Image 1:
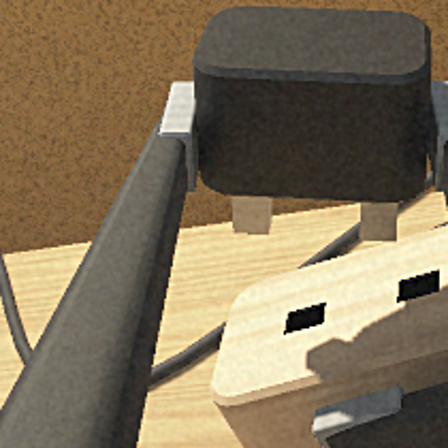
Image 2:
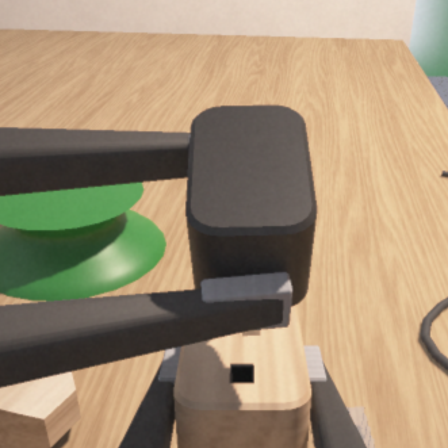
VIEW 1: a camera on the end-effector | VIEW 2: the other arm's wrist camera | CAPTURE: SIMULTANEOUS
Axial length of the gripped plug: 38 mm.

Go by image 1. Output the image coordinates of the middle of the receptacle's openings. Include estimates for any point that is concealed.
(360, 302)
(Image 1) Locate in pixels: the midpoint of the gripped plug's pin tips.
(315, 232)
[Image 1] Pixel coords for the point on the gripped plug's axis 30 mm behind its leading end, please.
(314, 83)
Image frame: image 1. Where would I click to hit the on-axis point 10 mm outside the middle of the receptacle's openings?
(337, 259)
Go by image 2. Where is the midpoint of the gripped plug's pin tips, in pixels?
(250, 287)
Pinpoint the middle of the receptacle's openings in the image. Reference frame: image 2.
(242, 347)
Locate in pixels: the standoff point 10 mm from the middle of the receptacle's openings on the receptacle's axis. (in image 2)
(242, 311)
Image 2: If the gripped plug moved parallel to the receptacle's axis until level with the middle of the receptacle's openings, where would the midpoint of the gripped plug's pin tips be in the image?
(249, 342)
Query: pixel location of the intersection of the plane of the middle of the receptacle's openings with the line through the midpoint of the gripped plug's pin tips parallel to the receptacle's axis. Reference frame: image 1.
(351, 297)
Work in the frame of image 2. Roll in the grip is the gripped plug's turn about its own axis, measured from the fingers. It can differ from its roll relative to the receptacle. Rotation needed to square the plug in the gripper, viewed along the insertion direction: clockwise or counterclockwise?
Counterclockwise
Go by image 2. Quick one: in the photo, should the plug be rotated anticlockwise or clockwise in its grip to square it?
It should be rotated anticlockwise in its grip.
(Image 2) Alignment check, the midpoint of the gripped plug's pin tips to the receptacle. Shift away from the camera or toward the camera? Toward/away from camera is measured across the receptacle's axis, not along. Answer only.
Toward
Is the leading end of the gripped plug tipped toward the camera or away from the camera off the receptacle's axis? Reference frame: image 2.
Away
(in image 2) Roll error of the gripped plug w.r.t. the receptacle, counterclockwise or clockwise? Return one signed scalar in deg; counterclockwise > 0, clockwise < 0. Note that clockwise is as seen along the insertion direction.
+1
